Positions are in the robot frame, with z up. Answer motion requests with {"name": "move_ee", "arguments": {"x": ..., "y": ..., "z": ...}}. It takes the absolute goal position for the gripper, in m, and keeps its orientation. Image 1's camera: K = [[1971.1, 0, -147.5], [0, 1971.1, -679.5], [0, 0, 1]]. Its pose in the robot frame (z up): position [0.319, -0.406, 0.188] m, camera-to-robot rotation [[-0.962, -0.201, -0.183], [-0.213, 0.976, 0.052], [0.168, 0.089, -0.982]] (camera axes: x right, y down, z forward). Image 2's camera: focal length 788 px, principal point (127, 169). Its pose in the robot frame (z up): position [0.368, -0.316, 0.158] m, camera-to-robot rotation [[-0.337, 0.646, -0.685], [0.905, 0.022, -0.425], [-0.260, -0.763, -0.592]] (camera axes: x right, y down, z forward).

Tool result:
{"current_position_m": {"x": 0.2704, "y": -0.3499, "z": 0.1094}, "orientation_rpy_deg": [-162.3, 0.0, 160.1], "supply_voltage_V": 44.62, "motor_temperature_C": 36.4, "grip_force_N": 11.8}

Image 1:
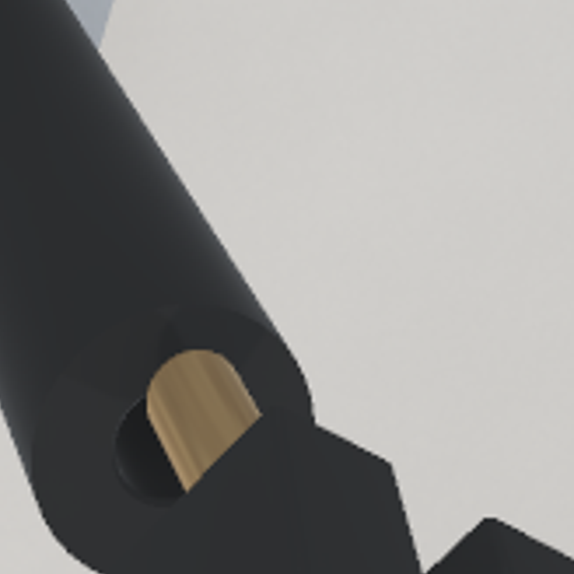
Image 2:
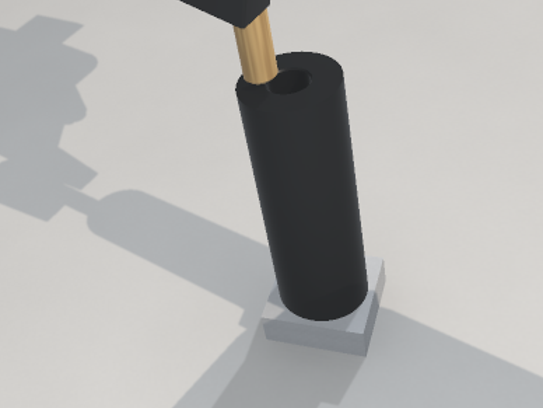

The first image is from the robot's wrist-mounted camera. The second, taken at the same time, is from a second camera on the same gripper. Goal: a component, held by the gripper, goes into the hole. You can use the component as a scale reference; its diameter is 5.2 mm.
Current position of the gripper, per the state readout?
{"x": 0.2704, "y": -0.3499, "z": 0.1094}
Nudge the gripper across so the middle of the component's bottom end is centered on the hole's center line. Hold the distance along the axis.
{"name": "move_ee", "arguments": {"x": 0.2699, "y": -0.3460, "z": 0.1094}}
